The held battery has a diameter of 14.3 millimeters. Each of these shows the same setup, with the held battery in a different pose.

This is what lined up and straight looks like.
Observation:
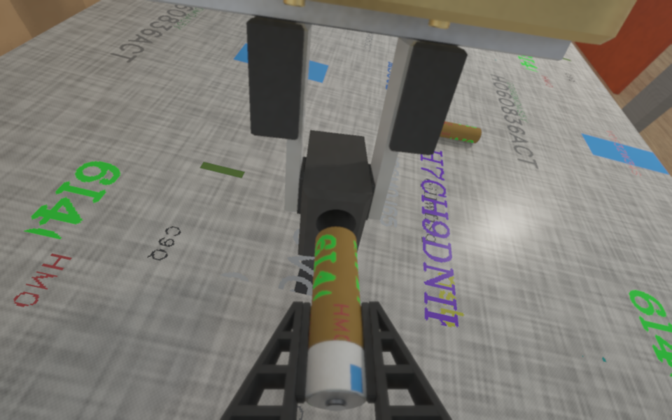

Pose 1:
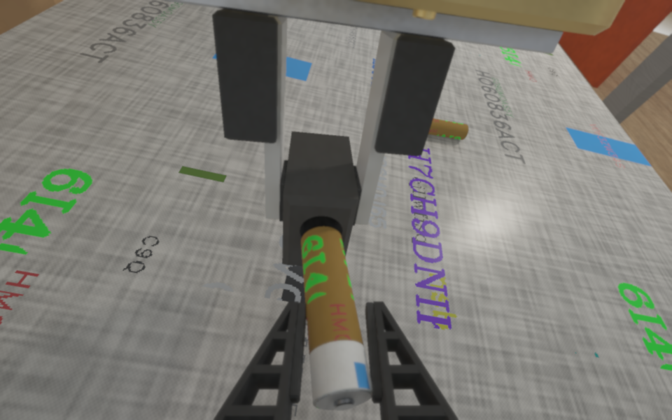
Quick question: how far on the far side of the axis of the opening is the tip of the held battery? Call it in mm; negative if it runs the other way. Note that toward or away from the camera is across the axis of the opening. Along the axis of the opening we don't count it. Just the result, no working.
2.3
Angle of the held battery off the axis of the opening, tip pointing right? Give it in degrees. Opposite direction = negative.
-5
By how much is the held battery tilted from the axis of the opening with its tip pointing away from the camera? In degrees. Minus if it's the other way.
-1
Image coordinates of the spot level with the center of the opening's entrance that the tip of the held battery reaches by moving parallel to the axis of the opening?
(321, 235)
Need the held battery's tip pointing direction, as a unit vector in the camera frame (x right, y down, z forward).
[-0.14, -0.67, 0.73]

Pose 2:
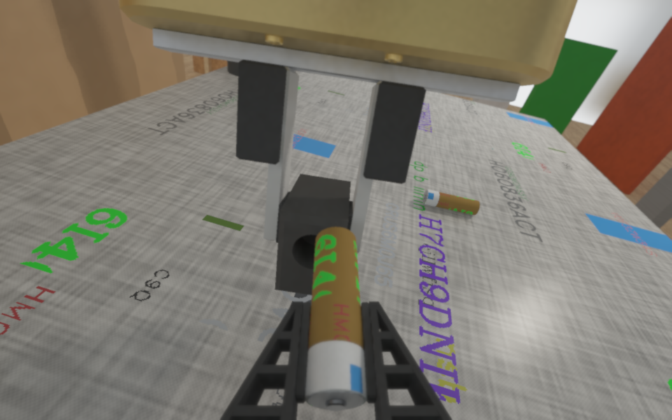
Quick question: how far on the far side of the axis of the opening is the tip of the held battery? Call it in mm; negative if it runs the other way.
-8.1
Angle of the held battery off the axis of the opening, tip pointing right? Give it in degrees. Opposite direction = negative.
-6
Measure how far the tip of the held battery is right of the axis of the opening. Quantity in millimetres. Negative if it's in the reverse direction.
7.6
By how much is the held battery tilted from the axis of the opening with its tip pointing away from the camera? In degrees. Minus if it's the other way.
-16
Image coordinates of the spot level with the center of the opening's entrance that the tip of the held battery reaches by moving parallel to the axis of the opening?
(336, 237)
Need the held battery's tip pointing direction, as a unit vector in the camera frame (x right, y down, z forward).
[0.00, -0.67, 0.75]

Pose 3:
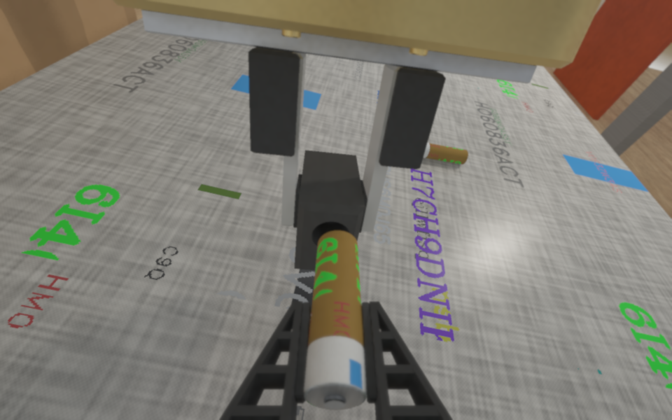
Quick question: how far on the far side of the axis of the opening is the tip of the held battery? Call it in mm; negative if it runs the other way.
-4.2
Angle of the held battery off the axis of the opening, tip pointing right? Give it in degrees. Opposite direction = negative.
2
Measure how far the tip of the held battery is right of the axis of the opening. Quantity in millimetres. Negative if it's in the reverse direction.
2.5
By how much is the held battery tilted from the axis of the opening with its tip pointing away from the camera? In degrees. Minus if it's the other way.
0
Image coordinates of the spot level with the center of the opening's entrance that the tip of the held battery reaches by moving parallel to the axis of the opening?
(337, 228)
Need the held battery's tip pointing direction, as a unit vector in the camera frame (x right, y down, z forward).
[0.02, -0.60, 0.80]

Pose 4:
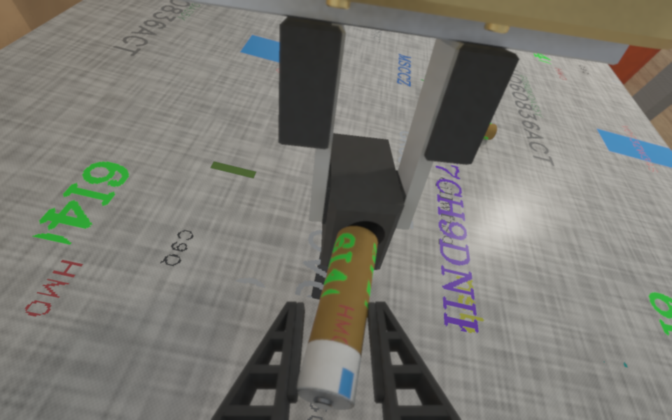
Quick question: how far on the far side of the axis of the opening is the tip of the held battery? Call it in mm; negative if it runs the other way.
-0.4
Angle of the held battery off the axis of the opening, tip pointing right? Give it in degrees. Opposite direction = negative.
12
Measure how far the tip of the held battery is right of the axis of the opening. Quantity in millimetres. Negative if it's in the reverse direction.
-2.4
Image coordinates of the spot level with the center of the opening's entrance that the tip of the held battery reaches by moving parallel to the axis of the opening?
(356, 235)
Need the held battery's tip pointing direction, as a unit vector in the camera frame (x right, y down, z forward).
[0.20, -0.68, 0.71]

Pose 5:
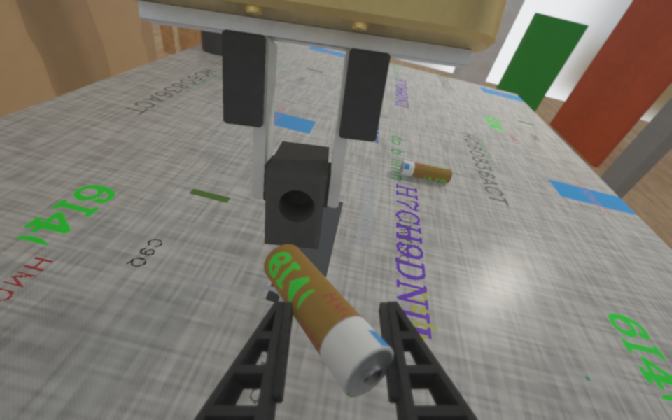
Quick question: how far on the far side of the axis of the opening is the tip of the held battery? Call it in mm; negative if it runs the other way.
8.5
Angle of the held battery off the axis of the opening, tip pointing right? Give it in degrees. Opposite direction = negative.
-31
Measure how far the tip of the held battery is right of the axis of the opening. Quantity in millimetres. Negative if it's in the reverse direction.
0.0
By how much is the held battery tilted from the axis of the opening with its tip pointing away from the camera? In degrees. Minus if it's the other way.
11
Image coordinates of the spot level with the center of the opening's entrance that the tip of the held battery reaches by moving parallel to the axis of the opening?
(292, 223)
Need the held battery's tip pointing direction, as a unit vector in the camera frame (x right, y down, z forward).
[-0.54, -0.38, 0.75]

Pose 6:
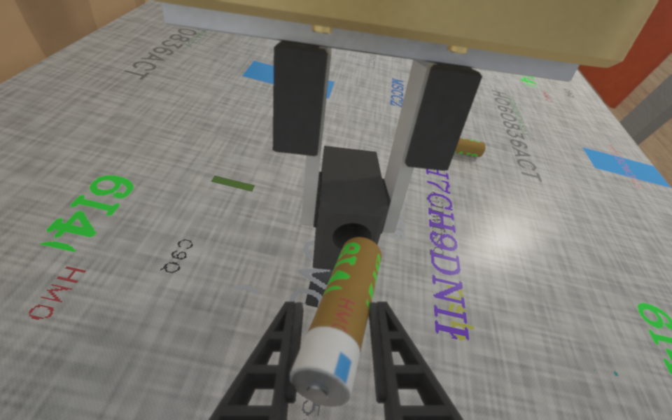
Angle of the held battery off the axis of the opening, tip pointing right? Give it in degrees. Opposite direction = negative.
14
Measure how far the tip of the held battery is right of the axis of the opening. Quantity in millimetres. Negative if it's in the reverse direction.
3.3
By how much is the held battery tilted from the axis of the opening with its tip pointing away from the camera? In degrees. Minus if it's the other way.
11
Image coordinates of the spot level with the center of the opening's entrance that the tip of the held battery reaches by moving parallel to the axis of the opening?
(360, 237)
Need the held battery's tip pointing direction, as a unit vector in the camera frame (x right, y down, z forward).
[0.26, -0.48, 0.83]

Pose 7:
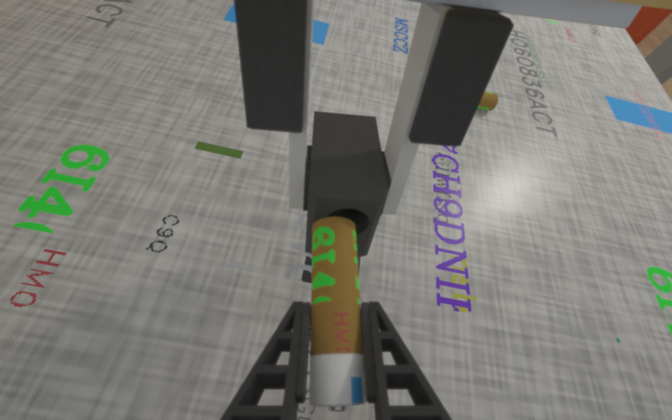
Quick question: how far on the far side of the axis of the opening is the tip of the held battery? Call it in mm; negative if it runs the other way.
-0.2
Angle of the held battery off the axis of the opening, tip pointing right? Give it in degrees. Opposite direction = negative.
-1
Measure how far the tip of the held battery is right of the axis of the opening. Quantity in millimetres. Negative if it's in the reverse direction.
-4.4
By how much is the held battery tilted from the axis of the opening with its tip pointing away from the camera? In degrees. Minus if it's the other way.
-11
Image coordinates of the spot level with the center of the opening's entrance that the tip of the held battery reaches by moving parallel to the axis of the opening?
(333, 223)
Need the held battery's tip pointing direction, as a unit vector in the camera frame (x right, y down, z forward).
[-0.02, -0.86, 0.51]
